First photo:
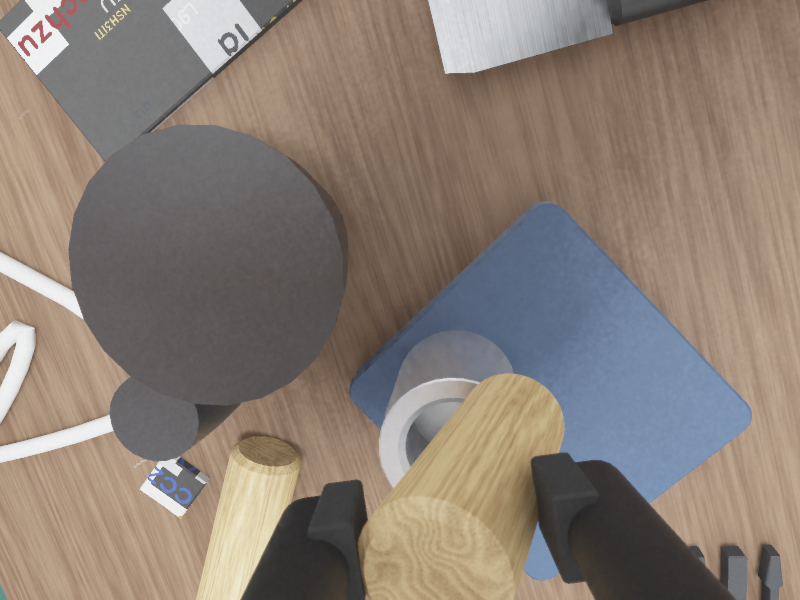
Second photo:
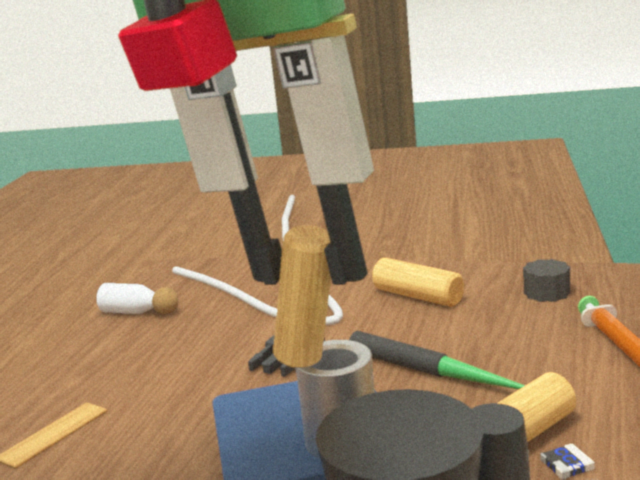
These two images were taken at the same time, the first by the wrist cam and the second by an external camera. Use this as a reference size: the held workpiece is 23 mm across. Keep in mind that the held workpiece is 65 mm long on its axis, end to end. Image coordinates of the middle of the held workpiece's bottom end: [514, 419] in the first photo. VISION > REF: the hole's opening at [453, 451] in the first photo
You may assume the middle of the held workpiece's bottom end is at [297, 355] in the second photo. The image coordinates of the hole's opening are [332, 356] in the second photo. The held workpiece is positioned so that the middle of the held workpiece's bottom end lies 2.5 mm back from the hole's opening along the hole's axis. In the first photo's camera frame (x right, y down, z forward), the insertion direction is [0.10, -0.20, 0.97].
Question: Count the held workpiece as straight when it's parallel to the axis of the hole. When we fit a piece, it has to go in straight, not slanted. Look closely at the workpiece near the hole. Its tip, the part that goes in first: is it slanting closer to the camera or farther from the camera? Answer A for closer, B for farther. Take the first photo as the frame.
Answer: B
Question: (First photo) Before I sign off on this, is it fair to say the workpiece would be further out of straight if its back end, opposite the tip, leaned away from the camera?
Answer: No
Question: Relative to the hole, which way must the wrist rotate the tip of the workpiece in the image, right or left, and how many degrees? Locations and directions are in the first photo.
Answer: Left, 15 degrees
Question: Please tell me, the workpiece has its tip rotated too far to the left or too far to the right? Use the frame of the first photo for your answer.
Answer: Too far to the right.
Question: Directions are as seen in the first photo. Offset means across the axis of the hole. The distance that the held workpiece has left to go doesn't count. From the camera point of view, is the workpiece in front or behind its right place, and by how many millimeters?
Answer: In front, 8 mm
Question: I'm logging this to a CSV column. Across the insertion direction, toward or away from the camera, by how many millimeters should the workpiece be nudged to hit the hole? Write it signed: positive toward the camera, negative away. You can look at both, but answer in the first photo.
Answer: -8
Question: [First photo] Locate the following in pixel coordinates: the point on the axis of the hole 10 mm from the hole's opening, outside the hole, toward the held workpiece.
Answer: [453, 470]
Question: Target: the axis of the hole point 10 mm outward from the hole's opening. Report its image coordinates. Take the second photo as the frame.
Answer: [330, 337]
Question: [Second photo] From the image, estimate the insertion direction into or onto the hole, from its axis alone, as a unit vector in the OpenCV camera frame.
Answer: [0.10, 0.94, 0.33]
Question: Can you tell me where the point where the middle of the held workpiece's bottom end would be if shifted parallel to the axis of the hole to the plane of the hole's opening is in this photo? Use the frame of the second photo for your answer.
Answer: [297, 360]
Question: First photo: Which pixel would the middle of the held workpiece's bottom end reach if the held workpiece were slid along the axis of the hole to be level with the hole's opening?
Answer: [513, 415]
